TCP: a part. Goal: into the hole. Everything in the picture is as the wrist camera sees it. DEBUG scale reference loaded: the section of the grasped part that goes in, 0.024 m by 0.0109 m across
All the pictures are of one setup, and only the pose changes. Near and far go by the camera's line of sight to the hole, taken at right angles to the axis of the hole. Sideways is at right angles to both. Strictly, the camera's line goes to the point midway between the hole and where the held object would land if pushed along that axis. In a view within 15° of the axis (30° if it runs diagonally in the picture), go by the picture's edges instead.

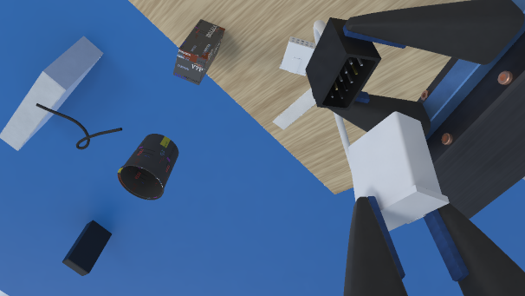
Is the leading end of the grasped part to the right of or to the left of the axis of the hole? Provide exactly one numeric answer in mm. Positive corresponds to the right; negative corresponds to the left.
3.8
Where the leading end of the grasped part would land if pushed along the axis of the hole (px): (362, 90)

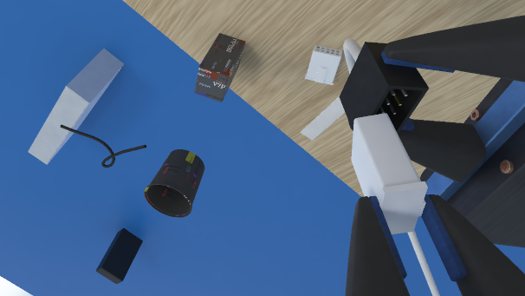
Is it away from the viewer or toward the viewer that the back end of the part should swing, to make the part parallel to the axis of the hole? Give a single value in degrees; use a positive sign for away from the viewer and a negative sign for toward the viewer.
0
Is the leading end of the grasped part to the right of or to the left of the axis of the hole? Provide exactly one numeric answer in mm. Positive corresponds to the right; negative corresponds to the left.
-9.6
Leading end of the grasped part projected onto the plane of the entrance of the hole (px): (365, 132)

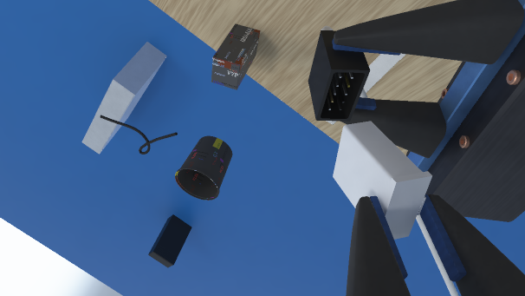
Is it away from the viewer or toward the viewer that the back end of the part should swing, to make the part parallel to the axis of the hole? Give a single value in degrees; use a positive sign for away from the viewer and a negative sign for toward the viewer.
7
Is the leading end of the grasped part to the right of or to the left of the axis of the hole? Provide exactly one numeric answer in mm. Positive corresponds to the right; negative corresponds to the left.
-1.5
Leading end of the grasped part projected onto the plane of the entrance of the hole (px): (340, 110)

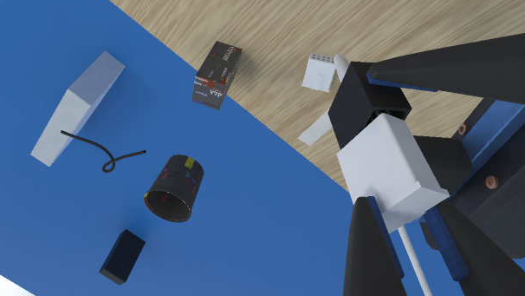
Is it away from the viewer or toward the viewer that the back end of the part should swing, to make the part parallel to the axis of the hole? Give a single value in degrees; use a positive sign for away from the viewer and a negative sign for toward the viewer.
0
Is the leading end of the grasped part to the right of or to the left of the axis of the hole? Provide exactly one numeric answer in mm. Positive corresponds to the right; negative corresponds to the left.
-2.3
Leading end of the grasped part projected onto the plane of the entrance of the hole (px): (369, 138)

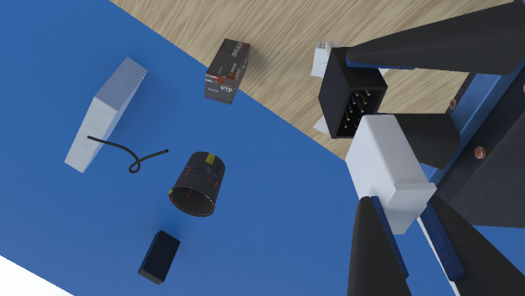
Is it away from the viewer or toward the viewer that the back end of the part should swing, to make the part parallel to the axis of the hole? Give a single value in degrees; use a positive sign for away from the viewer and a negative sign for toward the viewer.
0
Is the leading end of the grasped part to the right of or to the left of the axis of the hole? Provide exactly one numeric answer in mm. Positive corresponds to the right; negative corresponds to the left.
0.0
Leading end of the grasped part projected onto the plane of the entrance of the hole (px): (358, 114)

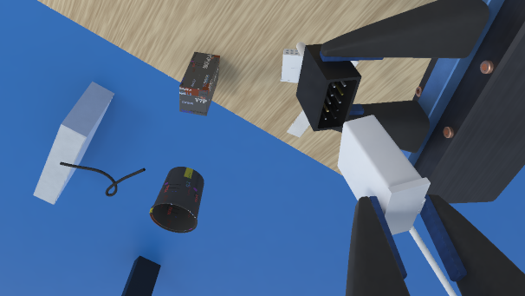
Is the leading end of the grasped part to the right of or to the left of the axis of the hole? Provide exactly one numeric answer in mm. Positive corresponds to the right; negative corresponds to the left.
-1.0
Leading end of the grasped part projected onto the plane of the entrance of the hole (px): (332, 103)

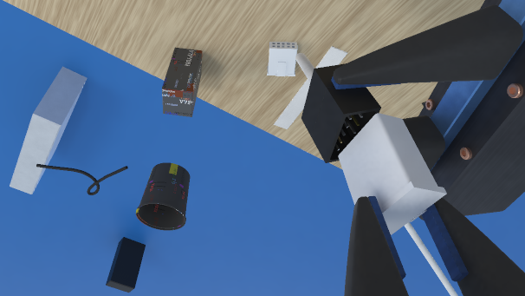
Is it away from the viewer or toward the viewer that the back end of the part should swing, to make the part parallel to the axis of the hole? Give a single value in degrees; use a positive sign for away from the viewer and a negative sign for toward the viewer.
8
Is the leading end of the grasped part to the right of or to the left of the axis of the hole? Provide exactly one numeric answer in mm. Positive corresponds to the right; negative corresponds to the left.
4.6
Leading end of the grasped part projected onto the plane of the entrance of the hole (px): (364, 132)
